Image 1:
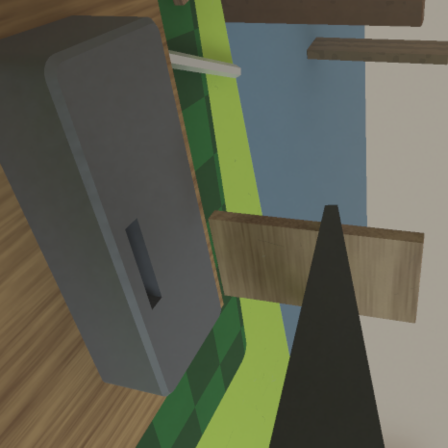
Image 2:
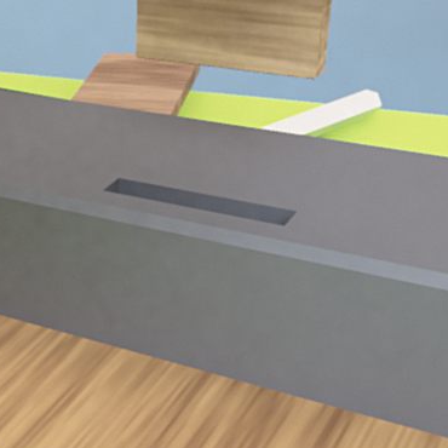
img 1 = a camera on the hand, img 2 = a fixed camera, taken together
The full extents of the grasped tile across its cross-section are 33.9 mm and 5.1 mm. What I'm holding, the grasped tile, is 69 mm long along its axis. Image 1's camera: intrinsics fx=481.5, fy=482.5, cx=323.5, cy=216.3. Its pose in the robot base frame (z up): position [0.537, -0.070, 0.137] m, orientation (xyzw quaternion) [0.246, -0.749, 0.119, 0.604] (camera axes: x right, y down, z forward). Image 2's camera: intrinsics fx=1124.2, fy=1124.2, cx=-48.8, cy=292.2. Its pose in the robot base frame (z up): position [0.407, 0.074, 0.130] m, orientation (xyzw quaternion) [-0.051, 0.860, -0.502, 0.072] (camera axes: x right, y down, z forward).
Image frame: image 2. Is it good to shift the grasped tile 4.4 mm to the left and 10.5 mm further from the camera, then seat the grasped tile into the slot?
Not yet. That move goes the wrong way. Move the grasped tile 4.4 mm to the left and 10.5 mm nearer to the camera. Then slide it straight in.
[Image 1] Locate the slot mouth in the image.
[144, 265]
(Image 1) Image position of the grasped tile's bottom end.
[219, 254]
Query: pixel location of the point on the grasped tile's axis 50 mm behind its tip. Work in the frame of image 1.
[360, 272]
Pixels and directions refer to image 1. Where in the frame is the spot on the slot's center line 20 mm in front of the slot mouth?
[197, 274]
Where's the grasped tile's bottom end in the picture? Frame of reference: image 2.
[226, 64]
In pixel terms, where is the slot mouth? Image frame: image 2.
[196, 200]
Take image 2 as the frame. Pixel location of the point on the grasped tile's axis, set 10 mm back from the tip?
[230, 9]
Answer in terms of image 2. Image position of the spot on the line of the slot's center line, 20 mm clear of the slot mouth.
[200, 97]
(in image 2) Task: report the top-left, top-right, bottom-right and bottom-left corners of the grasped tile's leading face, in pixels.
[135, 57], [147, 50], [324, 71], [315, 79]
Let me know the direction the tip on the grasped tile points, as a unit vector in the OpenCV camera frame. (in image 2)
[0.05, 0.88, 0.46]
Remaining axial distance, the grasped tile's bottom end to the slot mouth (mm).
22.4 mm
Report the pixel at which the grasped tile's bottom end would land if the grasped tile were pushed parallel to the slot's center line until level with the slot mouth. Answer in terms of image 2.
[221, 178]
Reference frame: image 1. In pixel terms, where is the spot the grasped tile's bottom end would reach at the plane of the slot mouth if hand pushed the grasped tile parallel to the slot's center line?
[162, 246]
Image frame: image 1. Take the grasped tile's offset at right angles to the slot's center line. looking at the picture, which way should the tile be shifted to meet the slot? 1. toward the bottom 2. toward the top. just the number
1
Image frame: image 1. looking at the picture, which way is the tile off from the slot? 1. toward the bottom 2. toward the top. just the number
2
